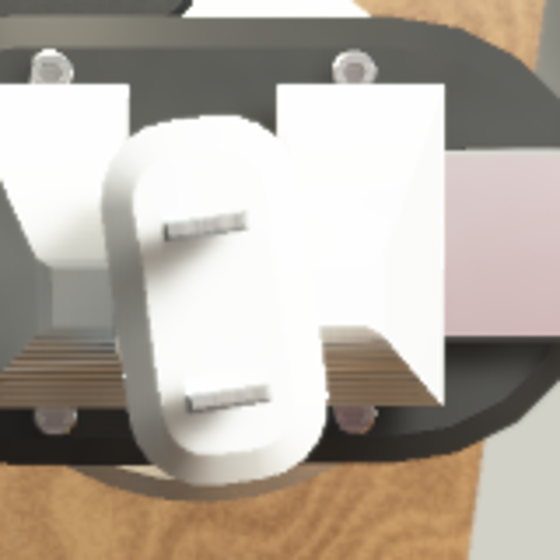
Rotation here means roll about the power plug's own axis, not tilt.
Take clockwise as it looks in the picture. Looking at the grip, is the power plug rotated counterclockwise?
yes

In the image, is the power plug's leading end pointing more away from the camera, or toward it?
toward

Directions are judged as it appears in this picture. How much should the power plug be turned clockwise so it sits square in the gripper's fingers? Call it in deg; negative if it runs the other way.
+7

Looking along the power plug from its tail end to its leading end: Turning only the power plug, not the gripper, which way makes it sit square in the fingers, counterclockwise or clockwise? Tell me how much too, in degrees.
counterclockwise, 7 degrees
